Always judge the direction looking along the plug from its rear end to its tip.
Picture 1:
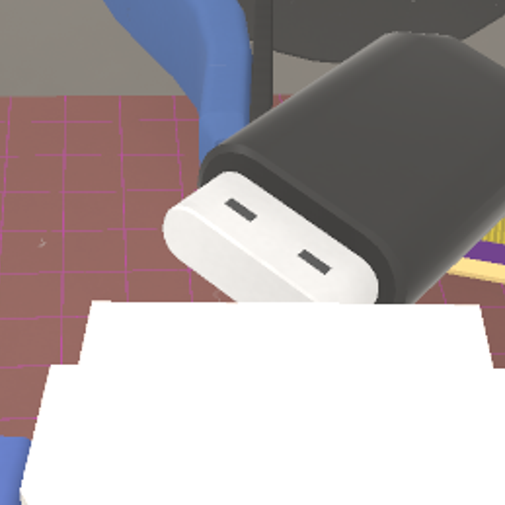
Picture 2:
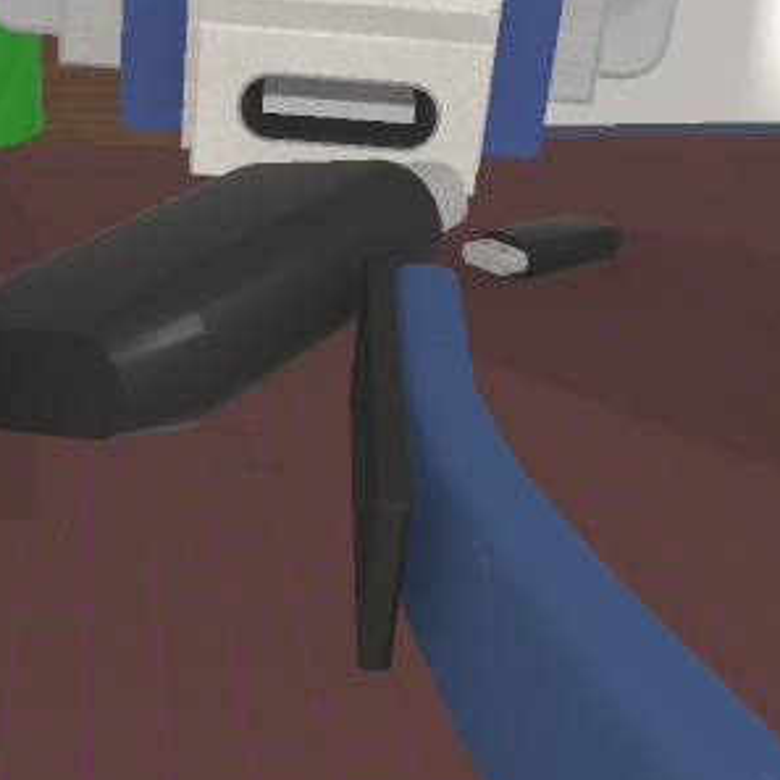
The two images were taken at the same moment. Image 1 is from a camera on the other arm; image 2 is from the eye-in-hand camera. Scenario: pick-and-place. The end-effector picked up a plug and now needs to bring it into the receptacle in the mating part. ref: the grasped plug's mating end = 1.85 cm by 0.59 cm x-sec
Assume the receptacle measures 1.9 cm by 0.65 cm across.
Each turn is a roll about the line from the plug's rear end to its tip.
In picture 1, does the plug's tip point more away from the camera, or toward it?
Toward

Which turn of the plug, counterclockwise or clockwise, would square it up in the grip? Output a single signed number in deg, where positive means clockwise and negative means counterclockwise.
18
